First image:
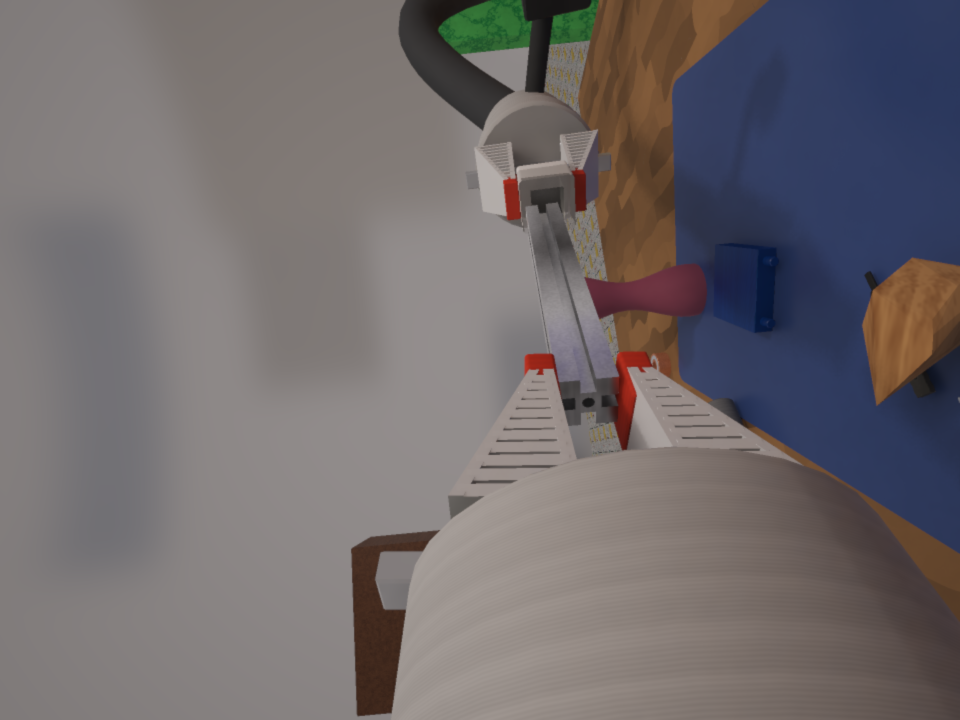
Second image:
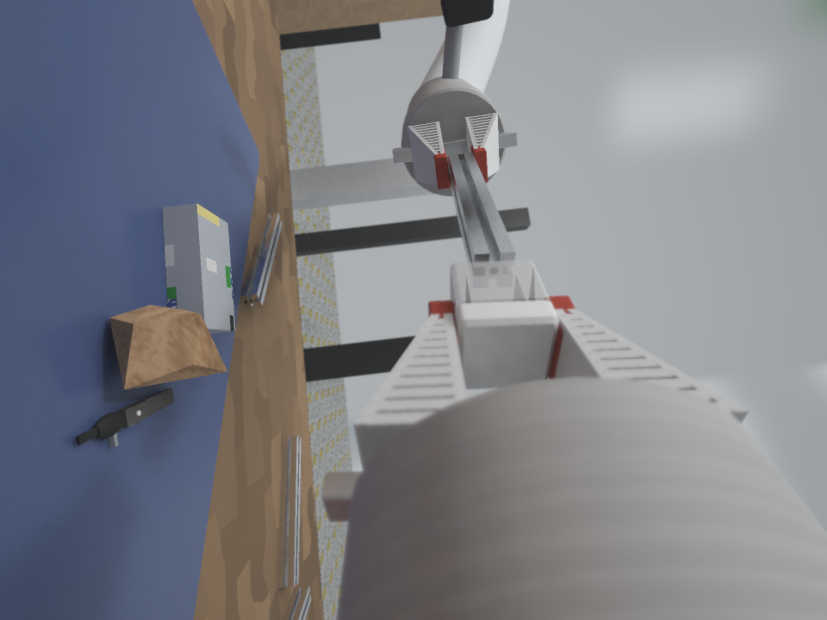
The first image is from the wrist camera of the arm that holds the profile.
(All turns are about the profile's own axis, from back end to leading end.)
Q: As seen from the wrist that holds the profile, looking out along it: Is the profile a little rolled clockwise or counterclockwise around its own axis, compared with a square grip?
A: Counterclockwise

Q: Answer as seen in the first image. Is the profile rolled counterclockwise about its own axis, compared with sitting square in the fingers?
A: Yes

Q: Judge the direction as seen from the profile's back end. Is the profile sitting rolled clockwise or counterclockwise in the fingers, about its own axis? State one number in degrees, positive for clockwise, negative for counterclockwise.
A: -5

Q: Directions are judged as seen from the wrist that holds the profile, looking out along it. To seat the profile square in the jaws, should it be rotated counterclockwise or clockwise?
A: Clockwise
